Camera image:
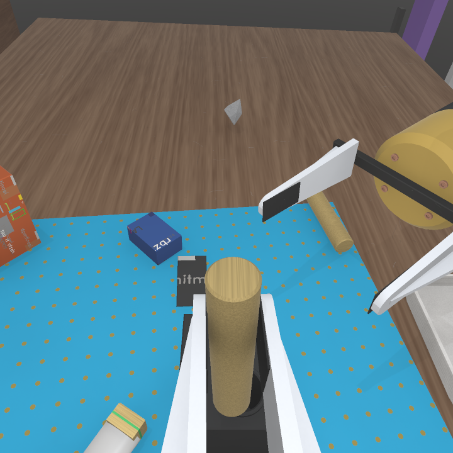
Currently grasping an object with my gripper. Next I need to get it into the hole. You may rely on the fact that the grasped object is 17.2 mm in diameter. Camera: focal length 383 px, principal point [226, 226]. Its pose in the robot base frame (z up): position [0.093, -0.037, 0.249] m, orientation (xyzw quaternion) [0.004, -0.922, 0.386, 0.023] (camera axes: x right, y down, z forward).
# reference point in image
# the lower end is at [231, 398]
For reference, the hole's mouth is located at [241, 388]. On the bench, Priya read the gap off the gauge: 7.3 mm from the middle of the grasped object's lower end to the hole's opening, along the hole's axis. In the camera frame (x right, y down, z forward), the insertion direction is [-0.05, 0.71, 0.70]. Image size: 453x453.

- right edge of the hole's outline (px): [262, 392]
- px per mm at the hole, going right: 2.1
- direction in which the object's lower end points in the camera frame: [0.00, 0.72, 0.69]
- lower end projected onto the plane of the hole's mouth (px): [230, 404]
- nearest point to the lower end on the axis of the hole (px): [242, 382]
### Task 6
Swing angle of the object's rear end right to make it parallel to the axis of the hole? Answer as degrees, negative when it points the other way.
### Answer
3
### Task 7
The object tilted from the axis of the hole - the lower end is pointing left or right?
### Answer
right
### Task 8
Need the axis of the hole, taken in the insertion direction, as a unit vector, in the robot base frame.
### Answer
[0.00, 0.00, -1.00]
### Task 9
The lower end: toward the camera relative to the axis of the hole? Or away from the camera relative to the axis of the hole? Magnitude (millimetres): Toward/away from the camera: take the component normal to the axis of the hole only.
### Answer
8.2 mm toward
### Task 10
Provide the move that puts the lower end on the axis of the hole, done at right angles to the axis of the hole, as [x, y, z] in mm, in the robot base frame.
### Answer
[-5.4, -7.4, 0.0]
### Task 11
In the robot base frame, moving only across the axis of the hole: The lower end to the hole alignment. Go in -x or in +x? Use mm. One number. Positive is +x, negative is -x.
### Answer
-5.4
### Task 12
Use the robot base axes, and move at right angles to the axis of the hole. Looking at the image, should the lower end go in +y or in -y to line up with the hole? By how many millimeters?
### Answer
7.4 mm -y
